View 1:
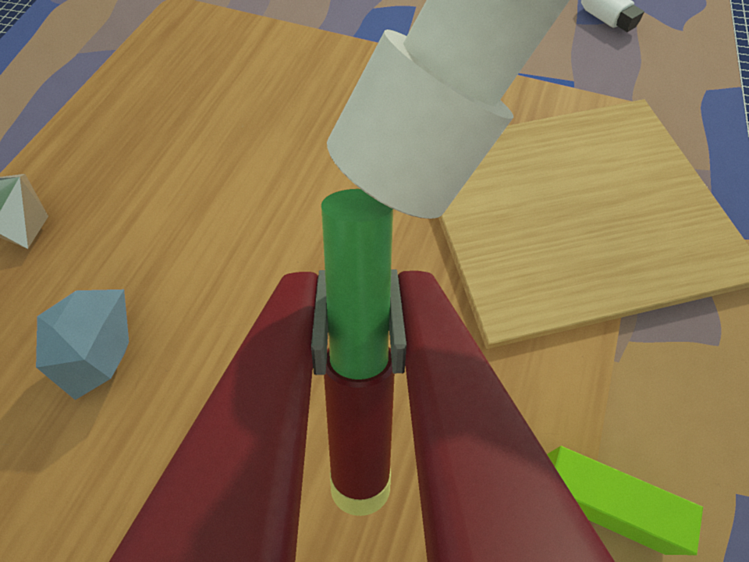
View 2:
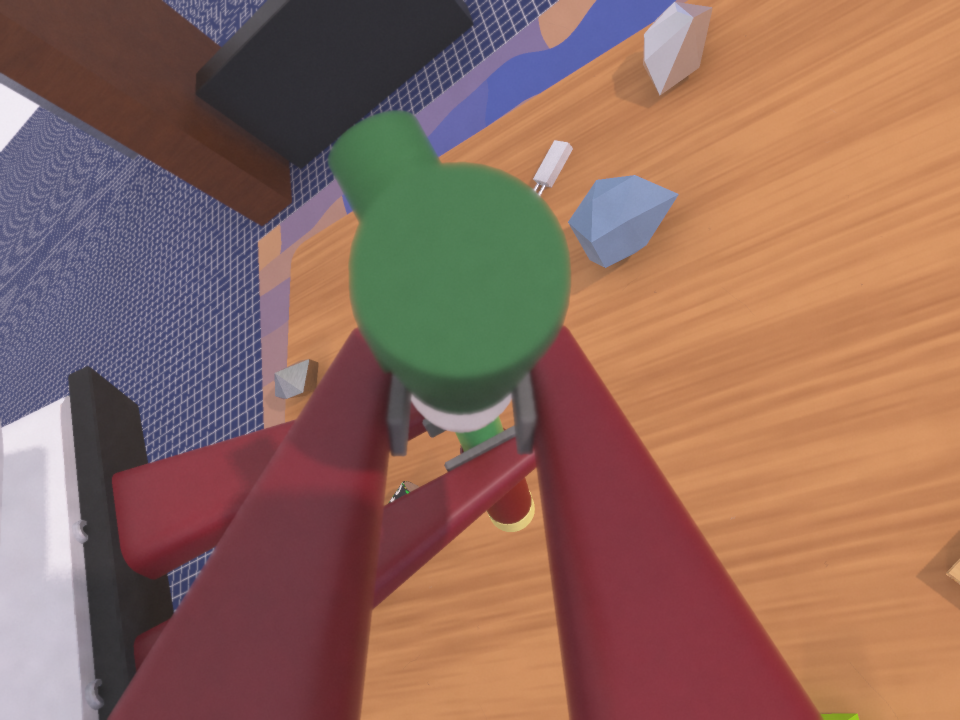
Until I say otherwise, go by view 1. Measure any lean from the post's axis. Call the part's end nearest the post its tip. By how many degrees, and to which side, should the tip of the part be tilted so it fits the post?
29° to the right

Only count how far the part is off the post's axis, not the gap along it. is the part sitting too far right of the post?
yes

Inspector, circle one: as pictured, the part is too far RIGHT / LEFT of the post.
Right

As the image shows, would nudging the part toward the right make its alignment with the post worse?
Yes
